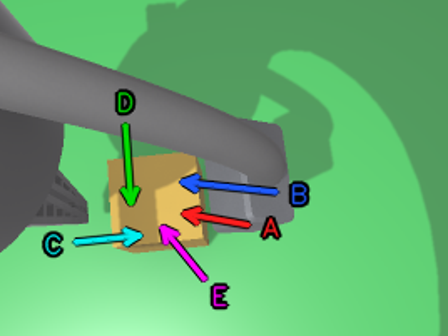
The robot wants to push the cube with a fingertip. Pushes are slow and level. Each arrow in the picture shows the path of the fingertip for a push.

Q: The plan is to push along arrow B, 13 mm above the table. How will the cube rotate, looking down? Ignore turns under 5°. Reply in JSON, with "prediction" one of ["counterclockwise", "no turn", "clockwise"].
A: {"prediction": "counterclockwise"}
